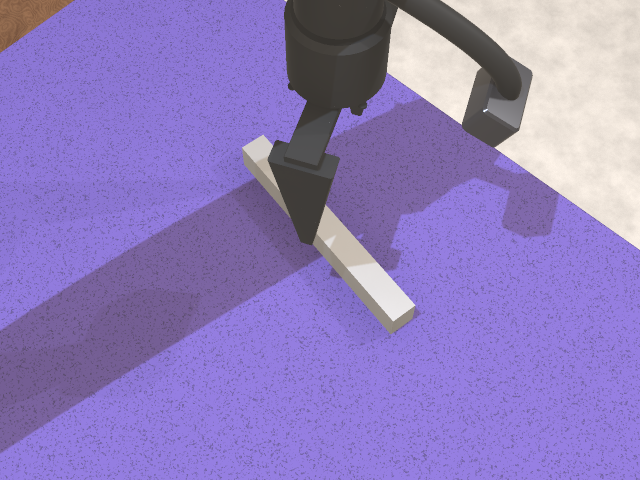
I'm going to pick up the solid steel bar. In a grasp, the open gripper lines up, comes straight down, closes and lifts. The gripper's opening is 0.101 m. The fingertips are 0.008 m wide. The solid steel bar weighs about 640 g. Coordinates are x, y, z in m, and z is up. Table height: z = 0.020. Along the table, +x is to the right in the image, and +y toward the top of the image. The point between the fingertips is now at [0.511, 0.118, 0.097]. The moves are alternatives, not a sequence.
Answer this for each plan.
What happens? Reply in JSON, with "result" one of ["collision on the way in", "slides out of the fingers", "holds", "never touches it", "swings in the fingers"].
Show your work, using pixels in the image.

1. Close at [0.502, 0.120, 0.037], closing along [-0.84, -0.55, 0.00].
Open fingertips: [261, 249] and [377, 184]
Their height above the table: 0.017 m
Way in: clear.
The fingers overlap it by 0.006 m from their tips.
Width at the pads: 0.019 m
Once gripped, the pads press on it head-on.
Weight: about 640 g
Center of mass: [324, 230], 0.009 m horizontally from the middle of where it's gripped
The pads can hold that.
Answer: {"result": "holds"}

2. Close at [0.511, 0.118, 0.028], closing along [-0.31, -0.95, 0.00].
Open fingertips: [310, 282] and [352, 169]
Their height above the table: 0.008 m
Way in: clear.
The fingers overlap it by 0.015 m from their tips.
They meet a corner or a slope.
That's too steep for friction to hold.
Answer: {"result": "slides out of the fingers"}
